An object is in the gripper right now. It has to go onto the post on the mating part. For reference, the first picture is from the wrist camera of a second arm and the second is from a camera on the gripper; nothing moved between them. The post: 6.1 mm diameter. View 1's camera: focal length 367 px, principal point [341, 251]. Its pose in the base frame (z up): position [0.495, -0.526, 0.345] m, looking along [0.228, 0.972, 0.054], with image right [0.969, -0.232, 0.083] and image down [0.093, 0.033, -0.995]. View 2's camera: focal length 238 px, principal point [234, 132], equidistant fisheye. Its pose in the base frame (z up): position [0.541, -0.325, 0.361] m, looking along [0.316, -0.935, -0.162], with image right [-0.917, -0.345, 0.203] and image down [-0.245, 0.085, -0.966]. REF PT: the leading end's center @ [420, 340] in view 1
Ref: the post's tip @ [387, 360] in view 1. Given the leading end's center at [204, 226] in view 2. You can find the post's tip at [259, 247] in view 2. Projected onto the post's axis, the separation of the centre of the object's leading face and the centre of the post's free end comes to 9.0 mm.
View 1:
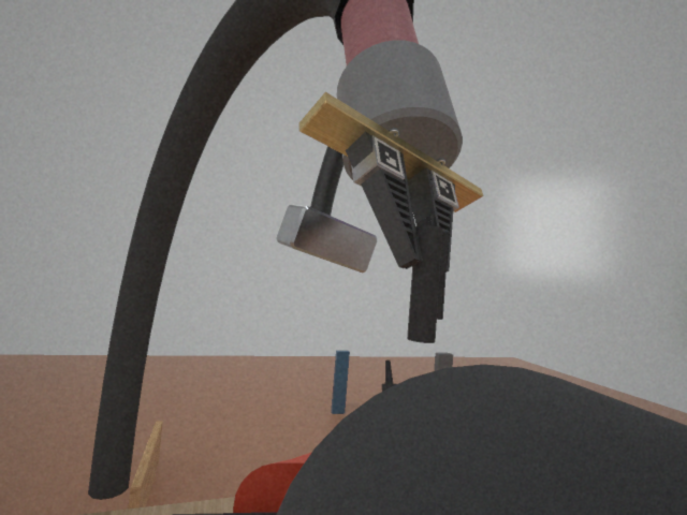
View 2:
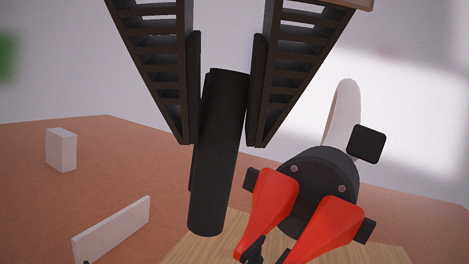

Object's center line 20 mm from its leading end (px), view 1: [424, 292]
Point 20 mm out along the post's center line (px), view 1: [384, 308]
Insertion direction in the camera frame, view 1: [0.01, 0.91, -0.41]
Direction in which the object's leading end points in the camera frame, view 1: [-0.09, 0.99, -0.08]
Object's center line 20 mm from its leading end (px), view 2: [214, 168]
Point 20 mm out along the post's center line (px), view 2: [268, 209]
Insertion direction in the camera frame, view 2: [-0.06, 0.87, 0.50]
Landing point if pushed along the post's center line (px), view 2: [205, 242]
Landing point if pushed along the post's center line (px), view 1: [423, 363]

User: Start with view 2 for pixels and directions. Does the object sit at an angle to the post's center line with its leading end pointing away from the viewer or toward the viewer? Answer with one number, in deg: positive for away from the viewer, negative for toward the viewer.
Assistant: -19.4

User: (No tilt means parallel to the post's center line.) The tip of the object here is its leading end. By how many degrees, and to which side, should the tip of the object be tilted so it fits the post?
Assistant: 5.6° to the right
